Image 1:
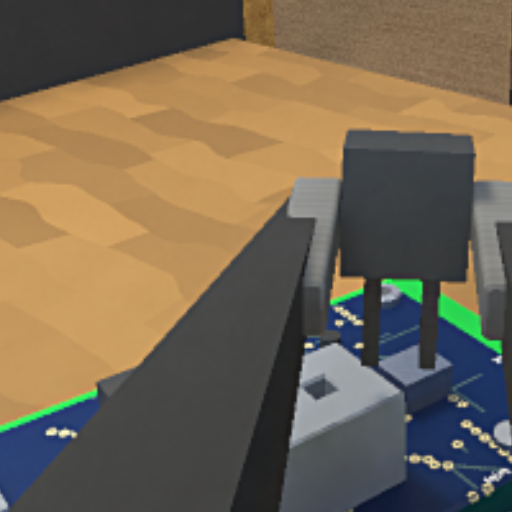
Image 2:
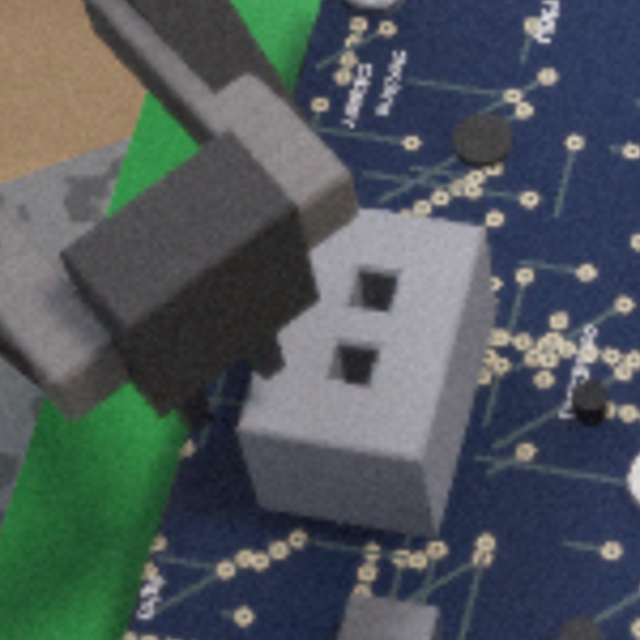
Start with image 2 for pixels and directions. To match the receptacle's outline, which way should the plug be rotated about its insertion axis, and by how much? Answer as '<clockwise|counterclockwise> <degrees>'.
counterclockwise 38

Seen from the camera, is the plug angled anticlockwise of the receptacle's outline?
No

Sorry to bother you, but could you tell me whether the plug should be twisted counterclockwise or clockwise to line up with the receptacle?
Counterclockwise

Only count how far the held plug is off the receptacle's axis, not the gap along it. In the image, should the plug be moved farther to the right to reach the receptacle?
Yes

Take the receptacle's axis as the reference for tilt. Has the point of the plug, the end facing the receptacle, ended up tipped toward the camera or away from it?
Away from it

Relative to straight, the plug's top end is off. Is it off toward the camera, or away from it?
toward

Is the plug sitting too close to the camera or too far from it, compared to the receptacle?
Too close

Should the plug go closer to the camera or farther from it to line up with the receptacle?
Farther
